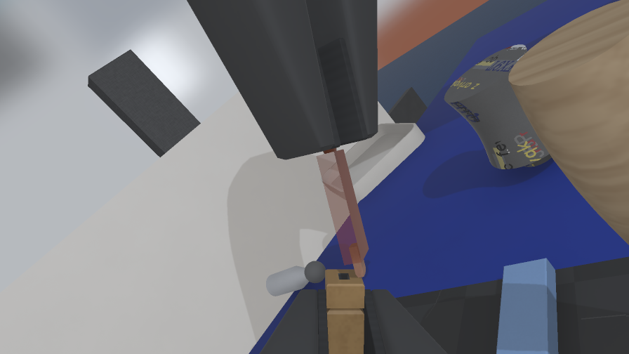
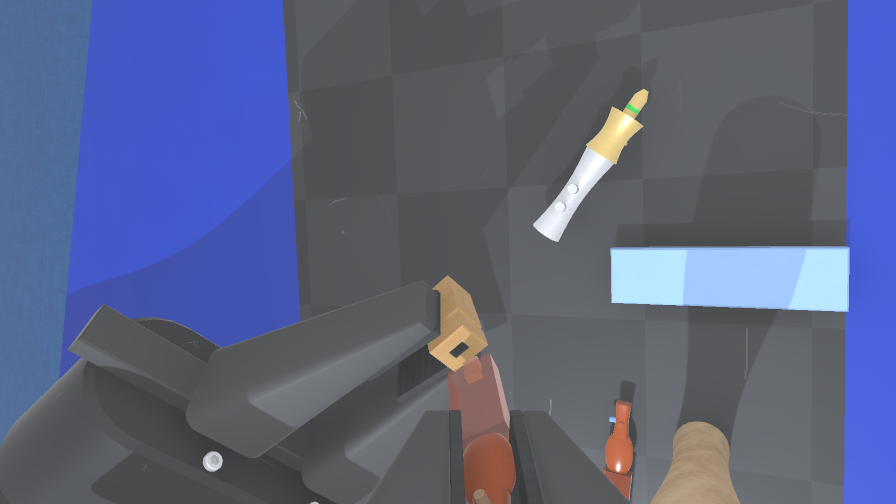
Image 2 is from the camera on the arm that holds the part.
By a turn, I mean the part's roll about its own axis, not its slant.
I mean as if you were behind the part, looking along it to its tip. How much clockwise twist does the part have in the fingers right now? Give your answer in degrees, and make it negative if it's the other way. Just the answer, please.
-28
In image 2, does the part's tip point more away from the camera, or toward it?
away
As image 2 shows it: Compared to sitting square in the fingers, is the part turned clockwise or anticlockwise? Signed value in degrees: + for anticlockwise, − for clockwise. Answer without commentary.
28
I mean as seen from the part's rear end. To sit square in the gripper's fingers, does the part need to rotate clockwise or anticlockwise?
clockwise
